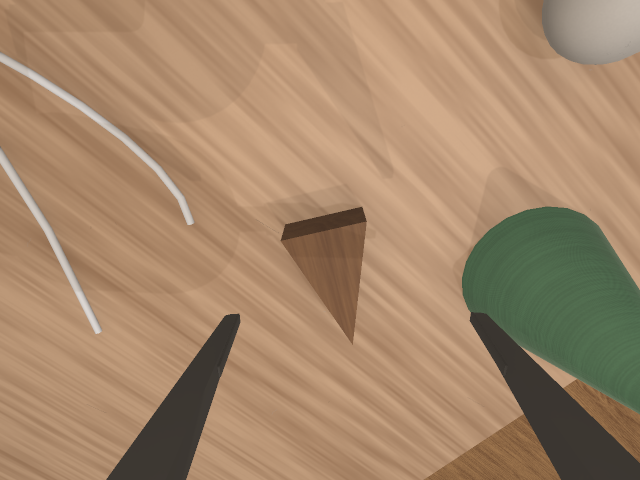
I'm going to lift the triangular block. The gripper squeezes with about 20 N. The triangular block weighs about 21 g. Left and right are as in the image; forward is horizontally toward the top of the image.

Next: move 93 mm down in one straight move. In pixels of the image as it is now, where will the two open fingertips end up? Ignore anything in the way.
(271, 231) and (416, 230)

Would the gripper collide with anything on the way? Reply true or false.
true

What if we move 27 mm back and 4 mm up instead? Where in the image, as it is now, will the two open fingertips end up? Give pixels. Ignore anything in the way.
(243, 380) and (463, 379)

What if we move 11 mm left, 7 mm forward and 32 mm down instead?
(229, 264) and (421, 262)

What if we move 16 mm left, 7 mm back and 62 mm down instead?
(234, 262) and (396, 261)

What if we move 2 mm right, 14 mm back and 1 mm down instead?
(248, 346) and (470, 345)

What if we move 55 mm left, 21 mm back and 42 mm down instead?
(151, 305) and (323, 304)

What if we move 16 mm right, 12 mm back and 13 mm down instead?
(285, 325) and (492, 323)

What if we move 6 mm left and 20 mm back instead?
(230, 359) and (448, 358)
